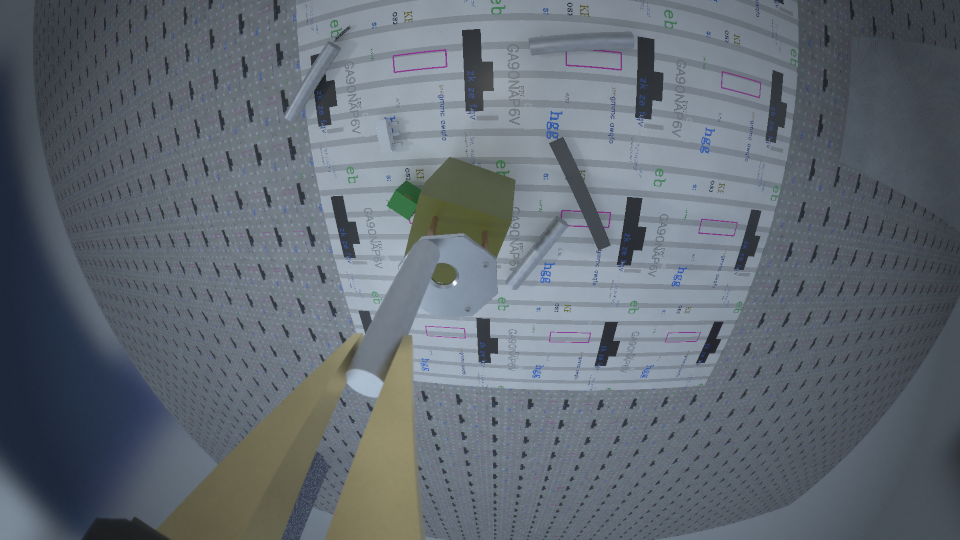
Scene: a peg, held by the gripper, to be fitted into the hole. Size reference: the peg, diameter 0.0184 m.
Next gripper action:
Tilt the peg's back end 7° right and 2° to the near side, pivoting on its tip. Move the peg 14 mm right and 22 mm to the far side. Then slide it straight in.
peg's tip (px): (425, 252)
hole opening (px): (442, 275)
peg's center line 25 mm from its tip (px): (414, 275)
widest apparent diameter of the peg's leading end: 29 px
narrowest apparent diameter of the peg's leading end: 24 px
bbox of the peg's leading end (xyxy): [412, 239, 440, 264]
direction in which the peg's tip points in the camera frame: [0.12, -0.55, 0.82]
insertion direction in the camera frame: [0.00, -0.55, 0.84]
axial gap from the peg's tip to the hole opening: 10 mm
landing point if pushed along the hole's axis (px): (427, 245)
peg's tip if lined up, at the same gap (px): (441, 284)
